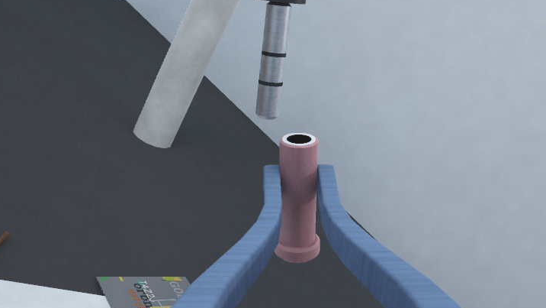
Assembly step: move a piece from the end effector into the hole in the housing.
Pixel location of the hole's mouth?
(299, 139)

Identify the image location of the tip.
(266, 117)

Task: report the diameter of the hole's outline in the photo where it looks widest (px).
25

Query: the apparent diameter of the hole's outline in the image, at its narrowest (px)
9

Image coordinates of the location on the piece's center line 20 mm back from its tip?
(275, 41)

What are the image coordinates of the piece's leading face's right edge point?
(275, 118)

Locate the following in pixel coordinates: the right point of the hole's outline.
(311, 139)

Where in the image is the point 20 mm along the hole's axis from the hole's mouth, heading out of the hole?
(300, 66)

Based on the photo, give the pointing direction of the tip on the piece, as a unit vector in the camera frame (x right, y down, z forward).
[-0.11, 0.95, 0.31]

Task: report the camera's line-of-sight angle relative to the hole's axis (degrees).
68

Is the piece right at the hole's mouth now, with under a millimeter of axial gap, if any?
No

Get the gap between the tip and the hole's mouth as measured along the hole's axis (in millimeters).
5.7

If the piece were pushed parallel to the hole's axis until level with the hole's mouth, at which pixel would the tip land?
(266, 137)

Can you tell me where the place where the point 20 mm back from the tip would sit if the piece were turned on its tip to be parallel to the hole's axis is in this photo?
(266, 42)

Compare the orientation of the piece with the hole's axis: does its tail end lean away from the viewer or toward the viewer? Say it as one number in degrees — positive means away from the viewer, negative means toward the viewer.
7

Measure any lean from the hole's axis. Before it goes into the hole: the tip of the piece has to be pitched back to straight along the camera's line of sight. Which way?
Away from the lens

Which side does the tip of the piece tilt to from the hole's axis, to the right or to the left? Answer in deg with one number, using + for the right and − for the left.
-6

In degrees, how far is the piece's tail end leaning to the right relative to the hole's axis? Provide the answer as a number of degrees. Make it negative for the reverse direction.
6

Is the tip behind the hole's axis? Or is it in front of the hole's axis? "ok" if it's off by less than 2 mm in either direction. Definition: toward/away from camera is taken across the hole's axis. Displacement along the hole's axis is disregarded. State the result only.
ok
